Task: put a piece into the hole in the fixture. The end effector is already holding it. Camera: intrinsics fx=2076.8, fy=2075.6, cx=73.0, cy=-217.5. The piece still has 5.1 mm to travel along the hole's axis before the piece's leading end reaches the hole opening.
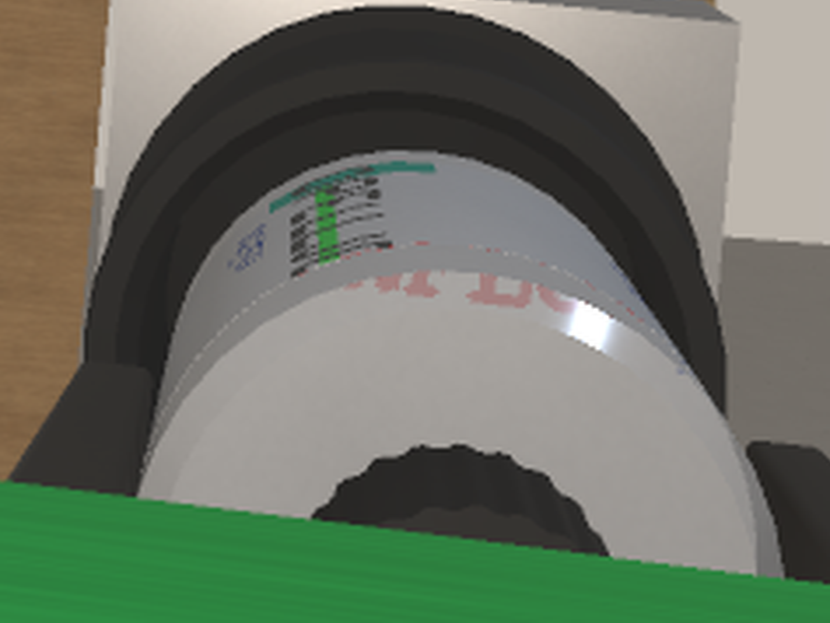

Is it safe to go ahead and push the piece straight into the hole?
Not yet. Tilt the piece's tail end 3° left, pivoting on its leading end. Then guide it straight in.
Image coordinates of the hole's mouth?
x=397, y=377
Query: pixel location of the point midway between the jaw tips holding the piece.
x=435, y=514
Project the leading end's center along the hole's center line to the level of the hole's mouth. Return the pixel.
x=408, y=371
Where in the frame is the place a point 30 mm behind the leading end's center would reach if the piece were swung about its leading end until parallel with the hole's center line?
x=409, y=494
